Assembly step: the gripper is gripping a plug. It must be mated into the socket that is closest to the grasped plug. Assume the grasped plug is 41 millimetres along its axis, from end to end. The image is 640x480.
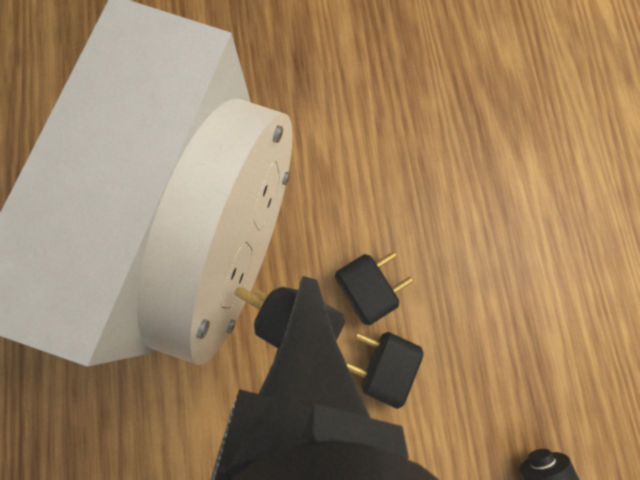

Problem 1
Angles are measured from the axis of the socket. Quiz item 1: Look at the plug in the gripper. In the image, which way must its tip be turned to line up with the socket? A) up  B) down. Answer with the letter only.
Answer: B

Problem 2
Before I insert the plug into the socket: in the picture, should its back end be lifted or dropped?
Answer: Lifted

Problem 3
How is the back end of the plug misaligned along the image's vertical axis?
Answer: Tilted down

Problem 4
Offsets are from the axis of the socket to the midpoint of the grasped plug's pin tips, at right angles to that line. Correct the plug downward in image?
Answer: No

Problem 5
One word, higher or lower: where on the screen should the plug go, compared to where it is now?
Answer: higher

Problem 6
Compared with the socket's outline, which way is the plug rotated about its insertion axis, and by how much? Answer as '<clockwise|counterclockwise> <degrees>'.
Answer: counterclockwise 6.5

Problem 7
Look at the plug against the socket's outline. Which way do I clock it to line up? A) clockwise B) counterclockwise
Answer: A

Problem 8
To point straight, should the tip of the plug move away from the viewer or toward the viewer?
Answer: toward

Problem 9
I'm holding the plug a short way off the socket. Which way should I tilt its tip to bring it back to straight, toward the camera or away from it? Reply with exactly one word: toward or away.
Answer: toward

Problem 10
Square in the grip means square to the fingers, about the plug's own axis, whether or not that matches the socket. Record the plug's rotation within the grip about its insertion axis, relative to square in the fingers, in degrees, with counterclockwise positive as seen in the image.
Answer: -25.7°

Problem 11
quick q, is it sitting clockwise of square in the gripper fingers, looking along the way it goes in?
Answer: yes

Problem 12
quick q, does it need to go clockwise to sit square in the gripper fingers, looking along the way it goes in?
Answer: no
